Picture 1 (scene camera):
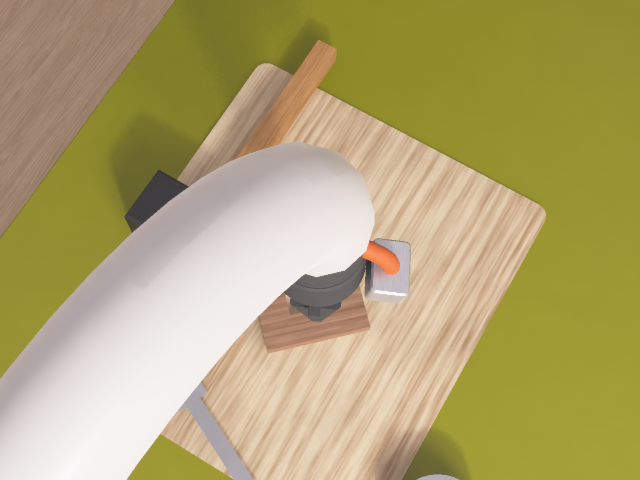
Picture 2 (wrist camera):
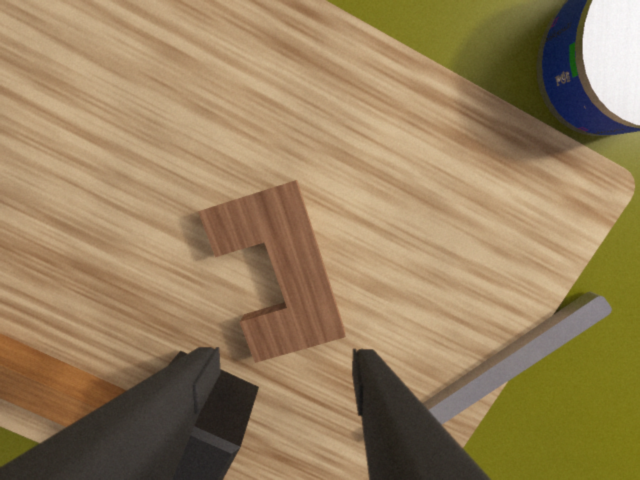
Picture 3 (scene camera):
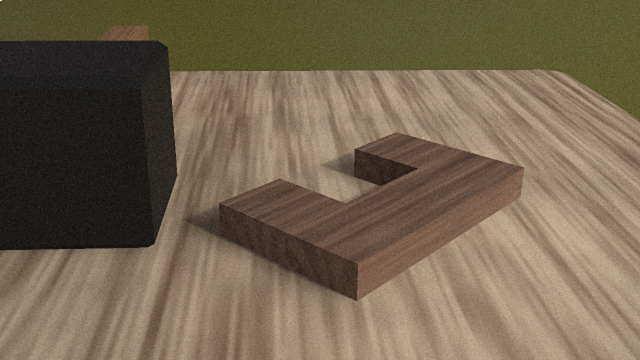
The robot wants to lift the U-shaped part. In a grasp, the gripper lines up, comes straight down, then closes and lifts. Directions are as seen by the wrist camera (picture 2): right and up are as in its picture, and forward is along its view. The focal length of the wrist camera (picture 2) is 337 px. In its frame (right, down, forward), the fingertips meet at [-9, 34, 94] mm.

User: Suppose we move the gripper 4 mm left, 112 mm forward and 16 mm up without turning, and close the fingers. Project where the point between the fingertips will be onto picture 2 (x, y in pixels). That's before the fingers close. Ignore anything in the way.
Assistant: [298, 268]

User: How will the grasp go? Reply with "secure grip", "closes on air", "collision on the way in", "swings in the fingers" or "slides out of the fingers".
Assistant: secure grip
